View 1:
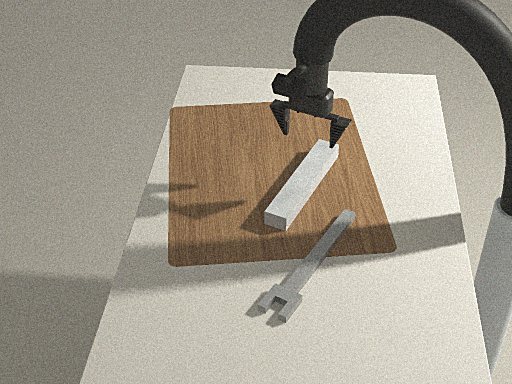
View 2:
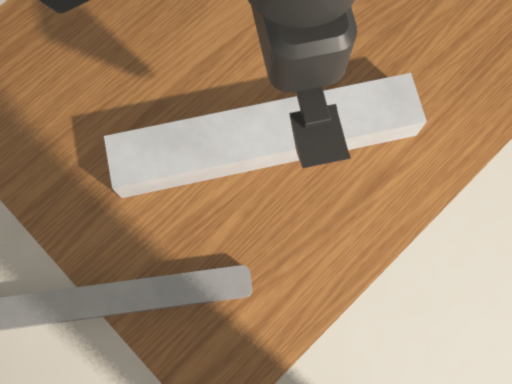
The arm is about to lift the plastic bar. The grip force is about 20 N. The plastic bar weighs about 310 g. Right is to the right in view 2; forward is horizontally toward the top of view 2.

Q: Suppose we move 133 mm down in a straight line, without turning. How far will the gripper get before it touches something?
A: About 109 mm
